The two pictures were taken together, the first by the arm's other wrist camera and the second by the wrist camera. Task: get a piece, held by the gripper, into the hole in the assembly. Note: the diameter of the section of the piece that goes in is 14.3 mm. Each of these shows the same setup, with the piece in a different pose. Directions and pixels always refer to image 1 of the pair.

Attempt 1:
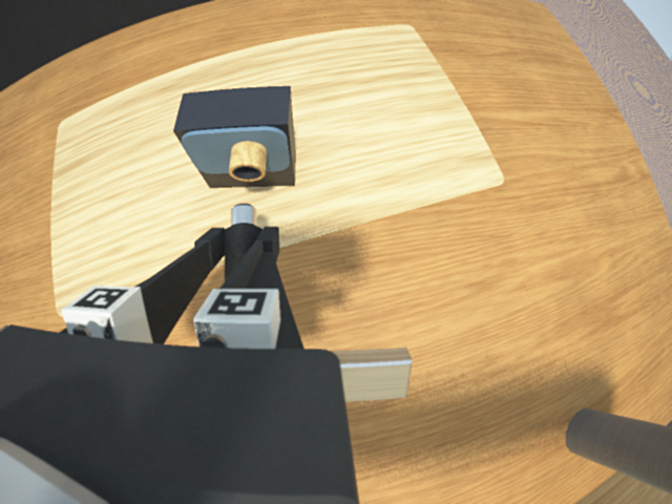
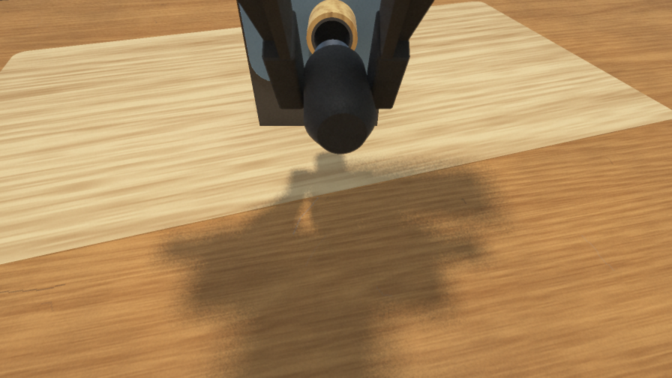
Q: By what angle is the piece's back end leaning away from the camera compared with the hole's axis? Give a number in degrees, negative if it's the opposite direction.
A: -1
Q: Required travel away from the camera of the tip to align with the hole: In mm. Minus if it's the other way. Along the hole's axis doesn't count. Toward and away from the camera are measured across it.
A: 2.7

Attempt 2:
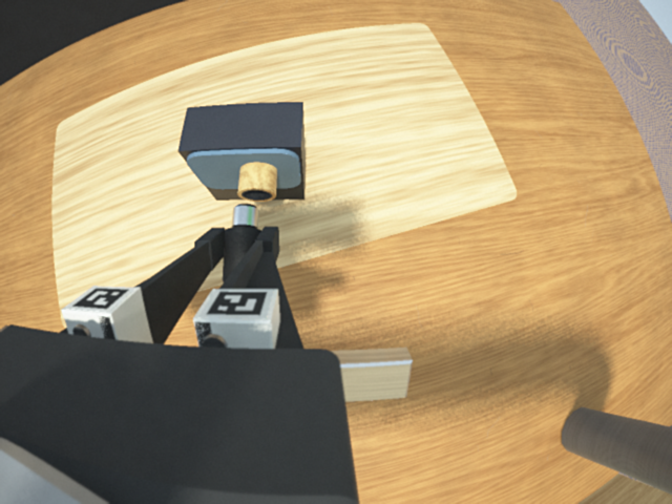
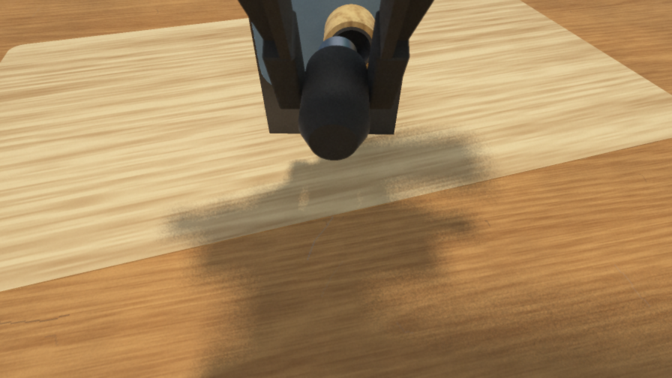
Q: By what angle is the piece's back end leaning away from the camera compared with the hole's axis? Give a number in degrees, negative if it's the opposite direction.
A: 2
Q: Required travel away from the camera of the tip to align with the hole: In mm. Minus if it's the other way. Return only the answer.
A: 1.4
